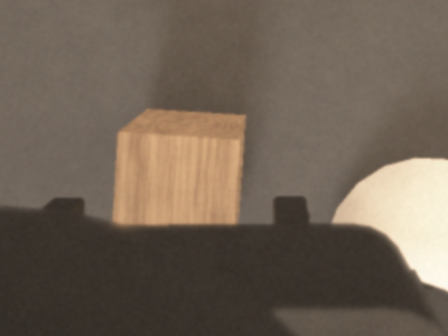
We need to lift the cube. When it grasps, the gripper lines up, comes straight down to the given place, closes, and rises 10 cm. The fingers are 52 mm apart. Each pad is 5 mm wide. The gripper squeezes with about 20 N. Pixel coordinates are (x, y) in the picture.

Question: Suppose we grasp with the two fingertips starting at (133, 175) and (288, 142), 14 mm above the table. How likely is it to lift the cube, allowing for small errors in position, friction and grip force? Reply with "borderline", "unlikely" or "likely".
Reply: borderline
